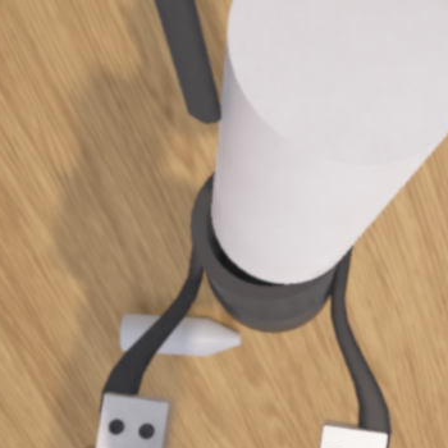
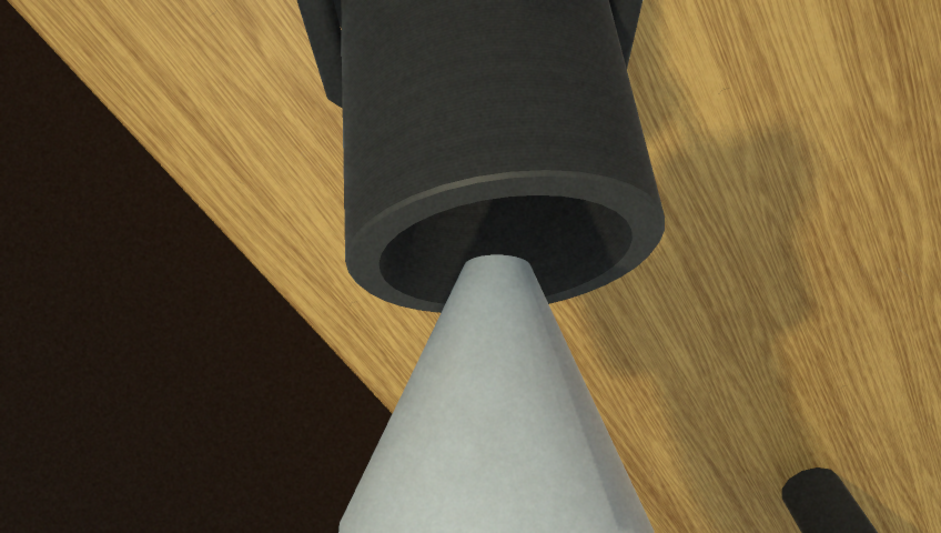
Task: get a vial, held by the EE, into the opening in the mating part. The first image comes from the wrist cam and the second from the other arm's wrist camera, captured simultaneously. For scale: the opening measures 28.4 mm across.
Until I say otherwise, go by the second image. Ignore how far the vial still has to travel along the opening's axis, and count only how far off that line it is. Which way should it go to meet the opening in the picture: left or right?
Right

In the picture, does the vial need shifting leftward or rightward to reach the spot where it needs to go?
It needs shifting rightward.

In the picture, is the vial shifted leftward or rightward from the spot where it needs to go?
It's shifted leftward.

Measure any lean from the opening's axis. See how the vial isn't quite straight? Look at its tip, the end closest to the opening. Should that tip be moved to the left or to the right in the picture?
Left

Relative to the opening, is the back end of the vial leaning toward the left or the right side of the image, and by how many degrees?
Toward the left side, 7.3 degrees

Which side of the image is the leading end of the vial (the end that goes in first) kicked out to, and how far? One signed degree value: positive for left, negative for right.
-7.3°

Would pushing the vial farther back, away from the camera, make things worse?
No

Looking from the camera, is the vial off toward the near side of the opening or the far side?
Near side

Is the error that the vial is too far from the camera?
No

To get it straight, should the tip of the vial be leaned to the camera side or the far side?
Lean it 3.1° to the far side.
